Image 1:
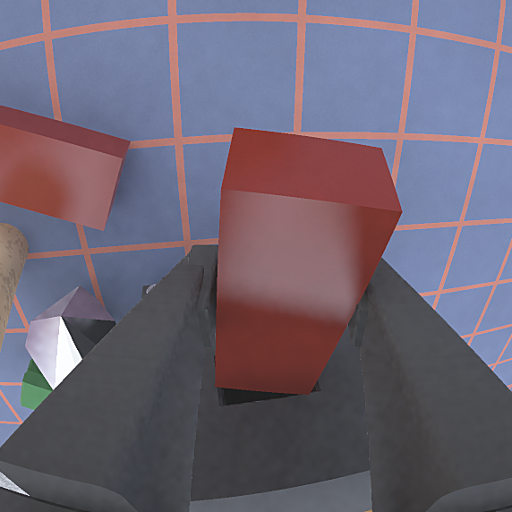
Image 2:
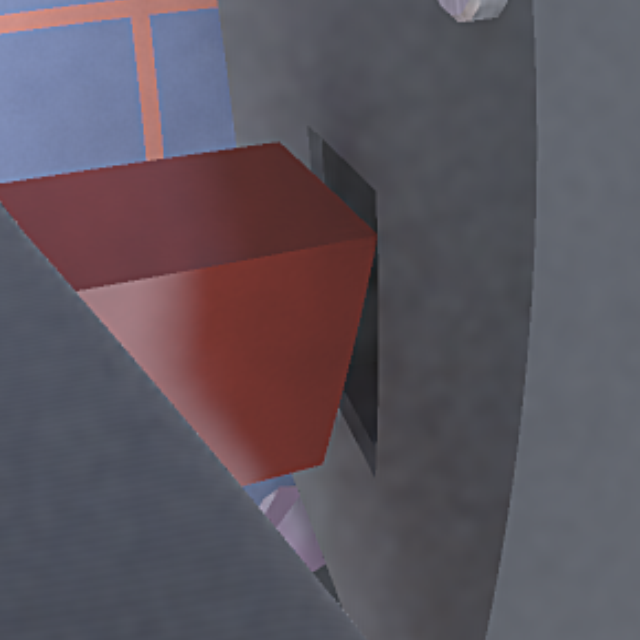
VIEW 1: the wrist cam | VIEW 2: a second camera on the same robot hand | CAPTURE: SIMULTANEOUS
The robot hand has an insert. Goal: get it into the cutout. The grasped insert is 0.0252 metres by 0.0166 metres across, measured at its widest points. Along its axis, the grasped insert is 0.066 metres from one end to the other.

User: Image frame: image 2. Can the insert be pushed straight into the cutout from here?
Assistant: No. Swing the insert's tail end 15.7 degrees away from the viewer, pivoting on its tip. Turn it 11.6 degrees anticlockwise, as seen from its tail end. Then push it straight in.
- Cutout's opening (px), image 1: [265, 373]
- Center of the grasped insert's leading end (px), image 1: [263, 364]
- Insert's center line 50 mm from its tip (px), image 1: [295, 237]
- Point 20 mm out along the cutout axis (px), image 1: [262, 323]
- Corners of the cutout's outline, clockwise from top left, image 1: [217, 356], [302, 344], [316, 388], [222, 403]
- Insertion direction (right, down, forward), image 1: [0.03, 0.83, 0.55]
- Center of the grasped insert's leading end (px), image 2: [305, 305]
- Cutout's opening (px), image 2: [345, 297]
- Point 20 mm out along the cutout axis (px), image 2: [135, 333]
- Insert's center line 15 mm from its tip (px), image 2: [156, 336]
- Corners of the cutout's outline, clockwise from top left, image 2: [311, 137], [371, 198], [372, 463], [323, 371]
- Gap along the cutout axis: 3.9 mm
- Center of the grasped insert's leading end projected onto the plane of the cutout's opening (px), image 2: [345, 298]
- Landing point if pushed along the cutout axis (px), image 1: [264, 372]
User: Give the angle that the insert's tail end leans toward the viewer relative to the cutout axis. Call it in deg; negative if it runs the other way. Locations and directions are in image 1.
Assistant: 13.9
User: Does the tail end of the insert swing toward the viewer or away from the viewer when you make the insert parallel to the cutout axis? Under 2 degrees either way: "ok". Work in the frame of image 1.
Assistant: Away
